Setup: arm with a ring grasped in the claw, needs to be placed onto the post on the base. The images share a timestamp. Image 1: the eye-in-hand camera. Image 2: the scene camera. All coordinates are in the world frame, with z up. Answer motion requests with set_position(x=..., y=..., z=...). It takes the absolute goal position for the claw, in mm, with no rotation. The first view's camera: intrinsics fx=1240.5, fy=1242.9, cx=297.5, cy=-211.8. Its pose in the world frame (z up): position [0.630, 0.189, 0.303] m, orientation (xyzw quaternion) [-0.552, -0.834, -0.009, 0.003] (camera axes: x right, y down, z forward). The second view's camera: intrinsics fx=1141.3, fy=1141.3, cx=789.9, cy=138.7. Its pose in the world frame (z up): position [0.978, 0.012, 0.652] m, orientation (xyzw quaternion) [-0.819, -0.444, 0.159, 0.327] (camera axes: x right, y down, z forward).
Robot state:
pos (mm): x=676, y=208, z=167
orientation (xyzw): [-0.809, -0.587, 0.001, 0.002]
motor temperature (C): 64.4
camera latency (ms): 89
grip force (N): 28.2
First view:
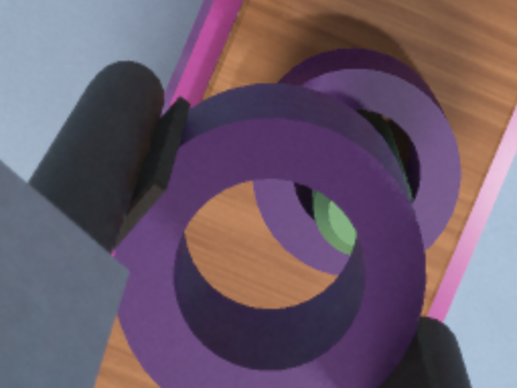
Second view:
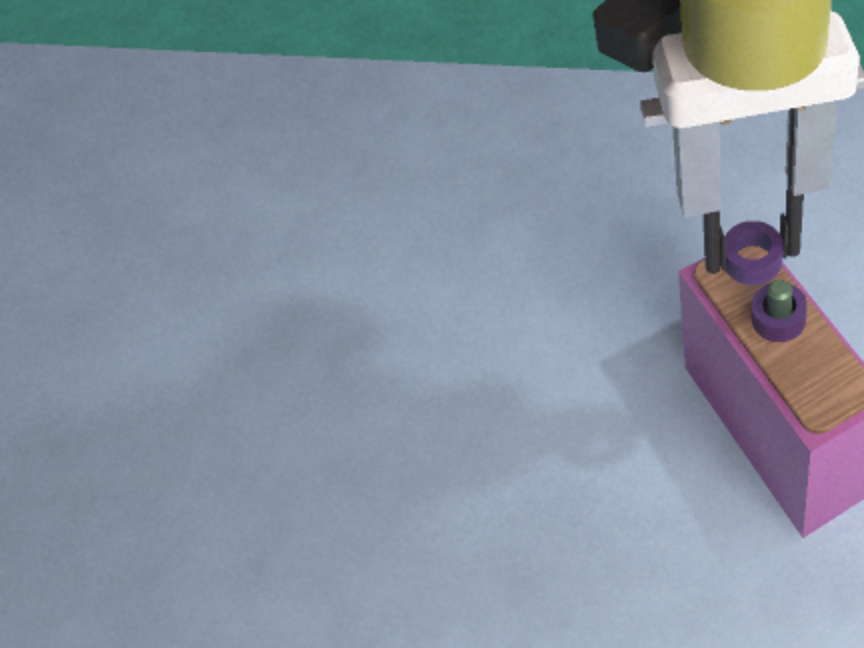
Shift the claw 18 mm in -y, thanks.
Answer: set_position(x=676, y=190, z=167)
